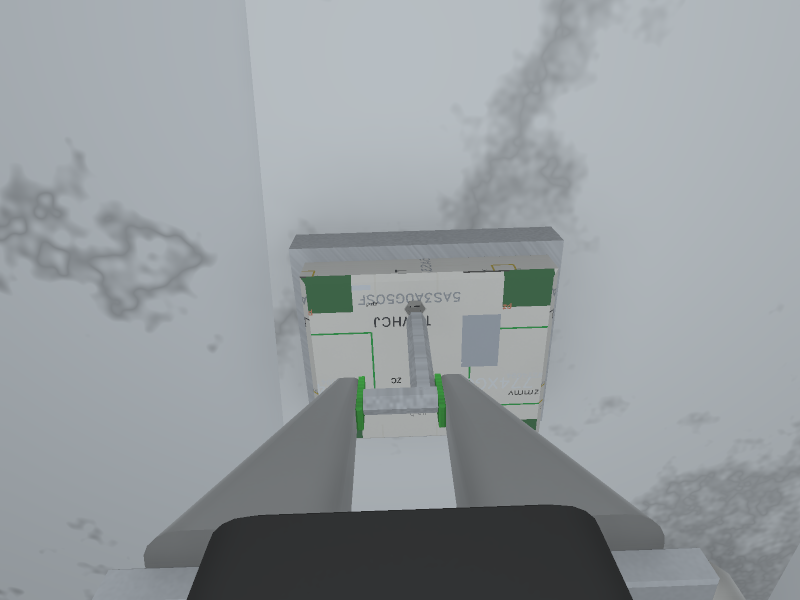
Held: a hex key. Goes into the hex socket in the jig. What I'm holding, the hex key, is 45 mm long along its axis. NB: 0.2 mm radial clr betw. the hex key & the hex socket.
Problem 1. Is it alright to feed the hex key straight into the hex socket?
Yes. It's lined up and straight, so slide it straight in.

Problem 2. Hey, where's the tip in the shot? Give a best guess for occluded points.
(416, 319)

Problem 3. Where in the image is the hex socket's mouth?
(415, 309)

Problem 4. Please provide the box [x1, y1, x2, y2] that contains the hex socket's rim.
[405, 301, 424, 317]

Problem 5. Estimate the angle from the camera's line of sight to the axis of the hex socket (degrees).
27

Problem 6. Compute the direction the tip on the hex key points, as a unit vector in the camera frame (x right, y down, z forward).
[-0.02, -0.45, 0.89]

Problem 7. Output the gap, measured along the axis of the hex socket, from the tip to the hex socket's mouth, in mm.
6.3

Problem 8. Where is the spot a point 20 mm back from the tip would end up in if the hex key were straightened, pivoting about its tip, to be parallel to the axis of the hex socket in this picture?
(419, 352)

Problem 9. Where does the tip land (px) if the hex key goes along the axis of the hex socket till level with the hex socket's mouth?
(415, 310)

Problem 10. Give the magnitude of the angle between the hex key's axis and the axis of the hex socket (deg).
0
